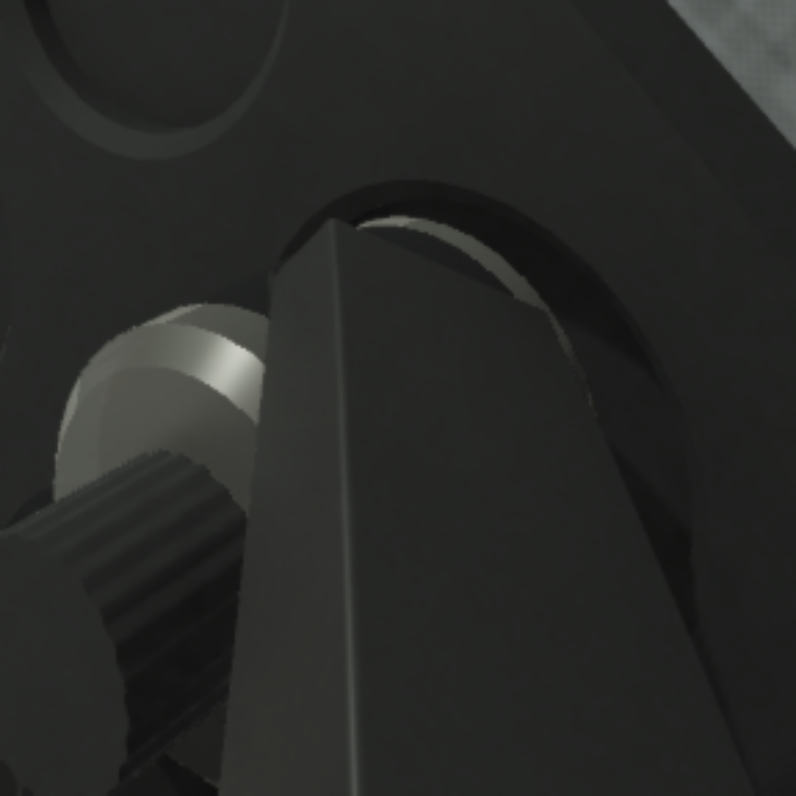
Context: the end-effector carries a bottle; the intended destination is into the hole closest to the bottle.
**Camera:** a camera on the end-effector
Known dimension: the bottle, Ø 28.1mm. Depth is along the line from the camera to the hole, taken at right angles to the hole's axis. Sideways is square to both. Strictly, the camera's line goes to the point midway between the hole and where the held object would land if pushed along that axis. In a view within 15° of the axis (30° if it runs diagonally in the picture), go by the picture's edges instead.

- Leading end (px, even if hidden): (446, 393)
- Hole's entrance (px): (453, 447)
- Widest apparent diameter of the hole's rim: 534 px
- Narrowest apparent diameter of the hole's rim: 367 px
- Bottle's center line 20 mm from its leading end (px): (289, 499)
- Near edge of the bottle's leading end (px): (548, 319)
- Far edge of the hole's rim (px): (314, 543)
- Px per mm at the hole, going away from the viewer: 9.7
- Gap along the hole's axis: 1.9 mm
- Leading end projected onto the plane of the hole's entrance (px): (458, 385)
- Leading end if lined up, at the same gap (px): (440, 456)

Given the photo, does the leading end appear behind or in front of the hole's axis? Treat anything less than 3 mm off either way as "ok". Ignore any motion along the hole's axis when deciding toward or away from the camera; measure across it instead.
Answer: In front

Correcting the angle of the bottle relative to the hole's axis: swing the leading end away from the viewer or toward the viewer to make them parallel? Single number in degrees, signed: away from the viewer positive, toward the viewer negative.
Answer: 0

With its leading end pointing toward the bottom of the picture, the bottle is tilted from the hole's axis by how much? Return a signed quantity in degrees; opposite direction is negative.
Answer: 0
